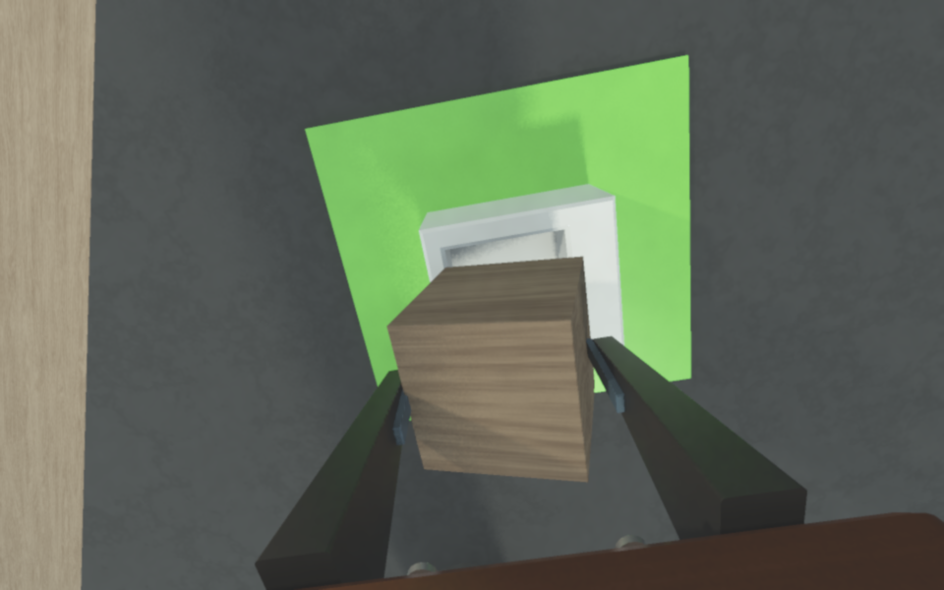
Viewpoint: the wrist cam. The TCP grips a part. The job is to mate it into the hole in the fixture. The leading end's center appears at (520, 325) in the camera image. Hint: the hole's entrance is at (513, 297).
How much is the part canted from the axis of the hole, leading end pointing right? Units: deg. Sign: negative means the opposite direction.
16.9

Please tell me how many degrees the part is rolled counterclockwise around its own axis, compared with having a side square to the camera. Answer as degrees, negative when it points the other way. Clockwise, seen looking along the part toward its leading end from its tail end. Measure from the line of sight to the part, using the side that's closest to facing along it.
27.6

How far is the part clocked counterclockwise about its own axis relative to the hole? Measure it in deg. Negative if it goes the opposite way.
0.0

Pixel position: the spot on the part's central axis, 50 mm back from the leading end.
(491, 394)

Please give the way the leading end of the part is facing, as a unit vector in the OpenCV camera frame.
[0.29, -0.38, 0.88]

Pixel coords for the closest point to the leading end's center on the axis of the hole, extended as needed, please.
(520, 325)
